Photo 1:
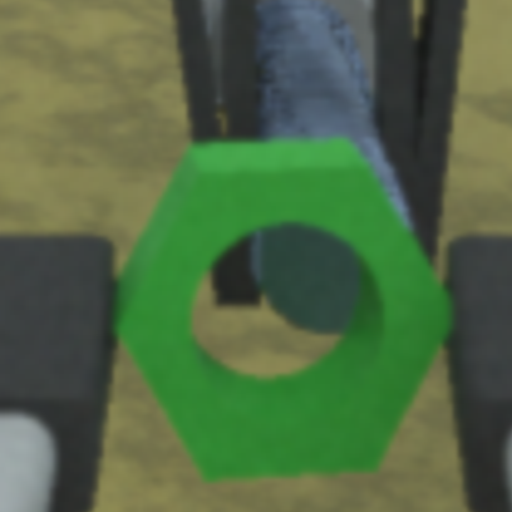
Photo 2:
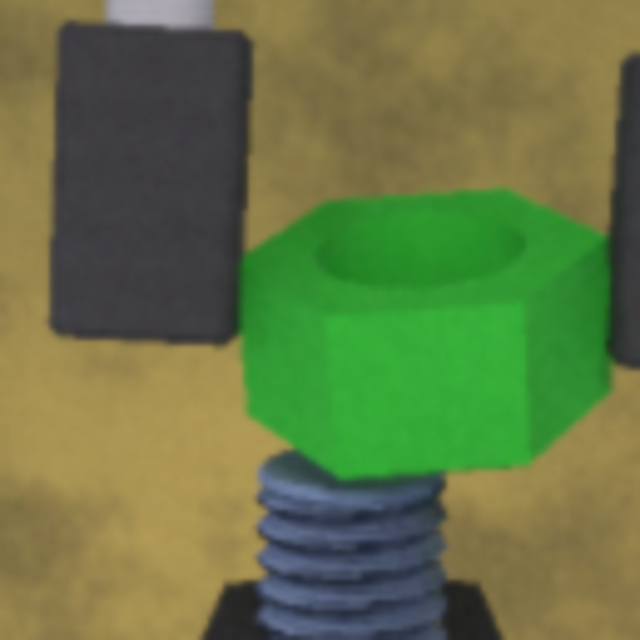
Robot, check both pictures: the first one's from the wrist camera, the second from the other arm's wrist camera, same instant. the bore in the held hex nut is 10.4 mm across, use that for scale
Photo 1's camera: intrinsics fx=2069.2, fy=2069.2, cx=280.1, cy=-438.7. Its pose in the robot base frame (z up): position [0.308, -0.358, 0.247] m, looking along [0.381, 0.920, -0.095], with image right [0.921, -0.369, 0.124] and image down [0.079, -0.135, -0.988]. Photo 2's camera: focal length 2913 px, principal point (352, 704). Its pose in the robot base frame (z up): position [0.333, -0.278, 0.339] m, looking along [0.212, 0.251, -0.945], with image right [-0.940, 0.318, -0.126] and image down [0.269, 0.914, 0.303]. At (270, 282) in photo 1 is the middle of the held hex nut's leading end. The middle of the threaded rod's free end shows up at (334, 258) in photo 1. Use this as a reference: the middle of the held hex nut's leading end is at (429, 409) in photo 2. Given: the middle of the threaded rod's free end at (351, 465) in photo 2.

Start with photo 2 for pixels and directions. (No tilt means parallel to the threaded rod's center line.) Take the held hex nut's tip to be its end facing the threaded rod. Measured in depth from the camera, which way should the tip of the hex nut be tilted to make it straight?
Toward the camera
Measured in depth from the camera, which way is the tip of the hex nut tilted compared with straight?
Away from the camera
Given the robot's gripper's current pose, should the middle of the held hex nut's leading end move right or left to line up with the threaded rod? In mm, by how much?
left, 4.0 mm
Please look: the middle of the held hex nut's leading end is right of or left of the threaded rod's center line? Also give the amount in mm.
right, 4.0 mm
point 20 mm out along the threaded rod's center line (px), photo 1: (366, 421)
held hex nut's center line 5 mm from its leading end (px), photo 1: (280, 304)
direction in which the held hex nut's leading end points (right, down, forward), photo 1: [-0.12, 0.10, 0.99]
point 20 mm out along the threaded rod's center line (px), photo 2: (351, 63)
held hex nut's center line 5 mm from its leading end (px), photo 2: (424, 316)
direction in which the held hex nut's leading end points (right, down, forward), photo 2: [0.07, 0.87, 0.49]
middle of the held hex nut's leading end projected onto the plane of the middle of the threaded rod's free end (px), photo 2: (429, 465)
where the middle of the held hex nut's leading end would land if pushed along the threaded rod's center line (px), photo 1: (267, 262)
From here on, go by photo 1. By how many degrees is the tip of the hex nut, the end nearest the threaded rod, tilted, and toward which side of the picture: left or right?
5° to the left
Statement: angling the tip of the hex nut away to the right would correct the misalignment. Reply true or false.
true
